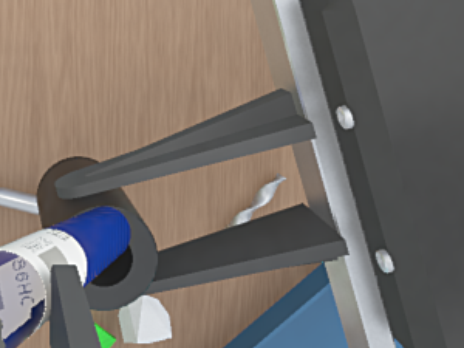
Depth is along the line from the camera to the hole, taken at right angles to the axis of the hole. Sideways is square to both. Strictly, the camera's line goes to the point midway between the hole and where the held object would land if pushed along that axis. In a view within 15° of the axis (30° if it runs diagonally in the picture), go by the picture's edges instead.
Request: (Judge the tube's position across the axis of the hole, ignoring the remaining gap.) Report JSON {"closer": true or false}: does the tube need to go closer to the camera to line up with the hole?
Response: {"closer": false}

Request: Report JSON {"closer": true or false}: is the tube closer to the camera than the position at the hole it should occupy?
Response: {"closer": true}

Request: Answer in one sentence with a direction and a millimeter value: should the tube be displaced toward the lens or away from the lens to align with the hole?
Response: It should be displaced 7 mm away from the lens.

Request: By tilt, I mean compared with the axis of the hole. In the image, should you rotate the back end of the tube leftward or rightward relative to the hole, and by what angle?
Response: Rightward, 12°

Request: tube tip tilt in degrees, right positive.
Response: 12

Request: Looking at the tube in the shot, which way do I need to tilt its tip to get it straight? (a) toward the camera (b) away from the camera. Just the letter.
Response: a

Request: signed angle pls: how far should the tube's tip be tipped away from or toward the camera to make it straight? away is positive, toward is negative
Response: -19°

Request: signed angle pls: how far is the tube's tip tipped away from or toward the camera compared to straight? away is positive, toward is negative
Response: +19°
